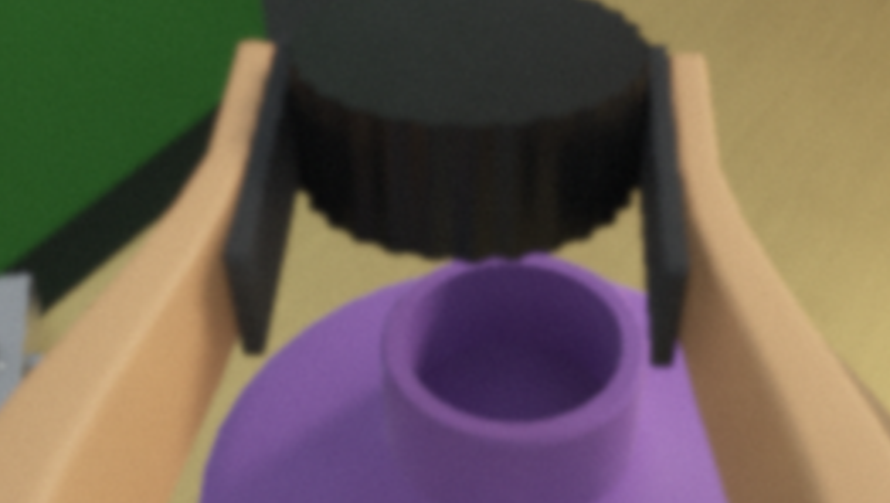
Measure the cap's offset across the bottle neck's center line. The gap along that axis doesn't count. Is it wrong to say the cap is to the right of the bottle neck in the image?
Yes
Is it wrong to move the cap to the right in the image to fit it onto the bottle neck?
No
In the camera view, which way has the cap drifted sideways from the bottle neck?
To the left
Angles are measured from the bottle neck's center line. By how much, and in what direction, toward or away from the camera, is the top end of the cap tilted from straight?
9.2° away from the camera
